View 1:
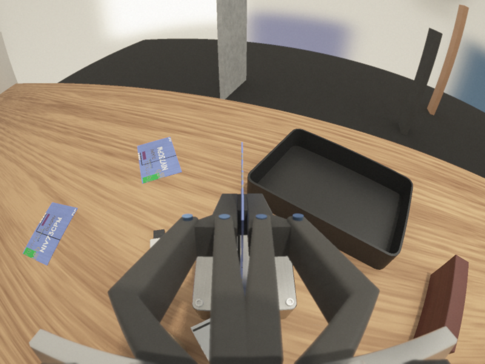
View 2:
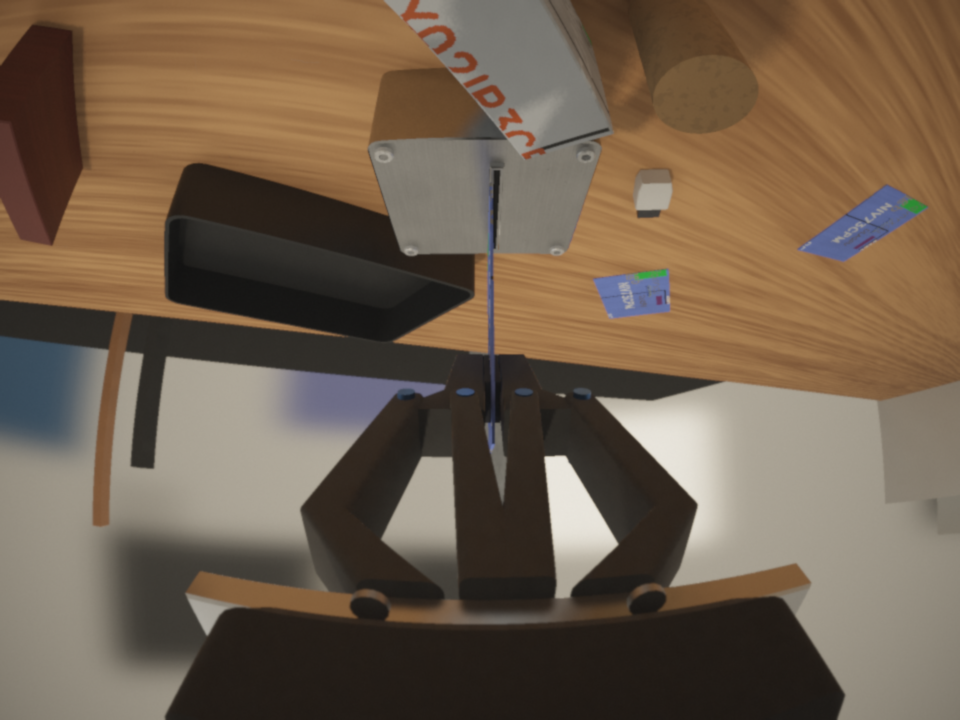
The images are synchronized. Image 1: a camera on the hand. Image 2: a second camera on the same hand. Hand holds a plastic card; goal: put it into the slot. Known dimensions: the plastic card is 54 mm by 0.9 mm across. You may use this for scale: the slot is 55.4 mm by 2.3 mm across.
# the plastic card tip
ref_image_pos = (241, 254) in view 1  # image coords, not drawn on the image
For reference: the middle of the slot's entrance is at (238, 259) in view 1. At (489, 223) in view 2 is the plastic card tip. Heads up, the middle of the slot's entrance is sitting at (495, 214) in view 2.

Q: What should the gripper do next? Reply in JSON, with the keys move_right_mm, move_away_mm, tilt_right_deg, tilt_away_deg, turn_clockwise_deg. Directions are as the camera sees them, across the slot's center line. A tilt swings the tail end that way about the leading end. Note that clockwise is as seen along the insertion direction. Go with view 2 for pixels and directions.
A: {"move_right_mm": 2.2, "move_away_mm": -3.9, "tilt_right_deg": 0, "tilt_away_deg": 0, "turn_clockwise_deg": 0}
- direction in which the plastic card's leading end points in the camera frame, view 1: [0.00, 0.70, 0.71]
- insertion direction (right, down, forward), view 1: [0.00, 0.70, 0.71]
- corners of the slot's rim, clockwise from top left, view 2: (493, 170), (500, 170), (496, 249), (490, 249)
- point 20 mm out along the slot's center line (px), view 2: (495, 260)
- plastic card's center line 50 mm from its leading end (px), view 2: (490, 347)
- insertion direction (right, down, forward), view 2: [0.00, -0.97, 0.26]
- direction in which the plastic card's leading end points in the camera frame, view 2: [0.00, -0.97, 0.26]
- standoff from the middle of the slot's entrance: 1.8 mm
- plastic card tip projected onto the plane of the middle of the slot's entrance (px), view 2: (489, 220)
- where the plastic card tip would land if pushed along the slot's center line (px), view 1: (241, 255)
